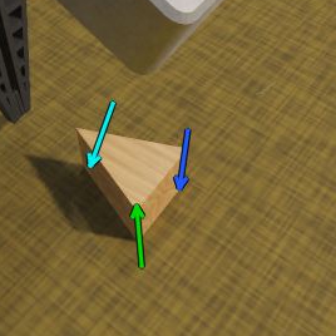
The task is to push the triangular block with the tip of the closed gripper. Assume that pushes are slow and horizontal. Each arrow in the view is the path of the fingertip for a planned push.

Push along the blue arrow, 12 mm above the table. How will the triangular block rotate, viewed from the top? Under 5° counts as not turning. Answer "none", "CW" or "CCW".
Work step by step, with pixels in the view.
The push goes from (187, 130) to (179, 188).
In the view, it goes mostly down.
The center of mass is at (133, 179).
The push's line passes right of the center of mass.
Pushing down, right of the center of mass, turns it clockwise.
Answer: CW
